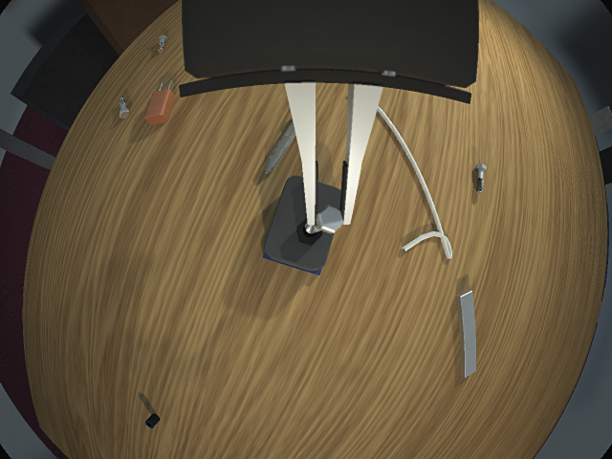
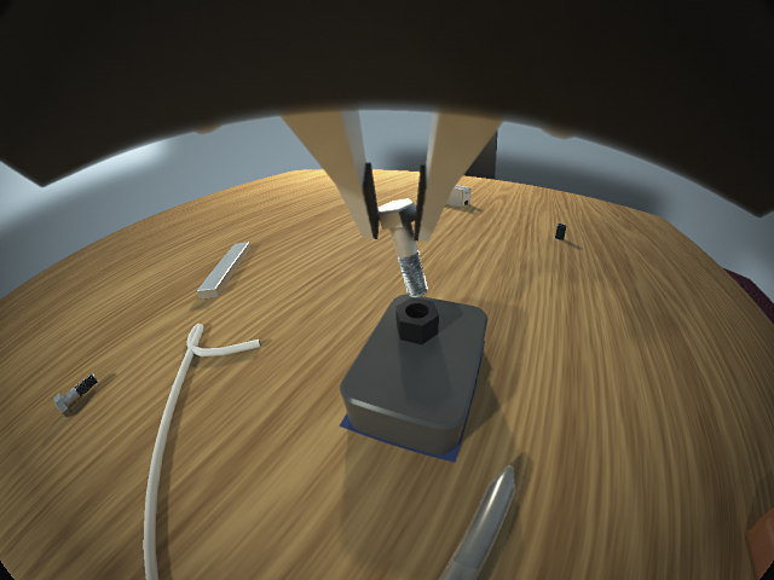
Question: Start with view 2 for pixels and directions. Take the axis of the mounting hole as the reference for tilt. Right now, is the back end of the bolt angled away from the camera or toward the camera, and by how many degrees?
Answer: Away from the camera, 5 degrees

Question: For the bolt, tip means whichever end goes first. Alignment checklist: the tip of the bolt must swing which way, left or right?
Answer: left

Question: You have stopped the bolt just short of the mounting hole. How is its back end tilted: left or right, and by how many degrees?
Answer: Left, 12°

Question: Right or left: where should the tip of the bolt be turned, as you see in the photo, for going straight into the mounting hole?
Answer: left
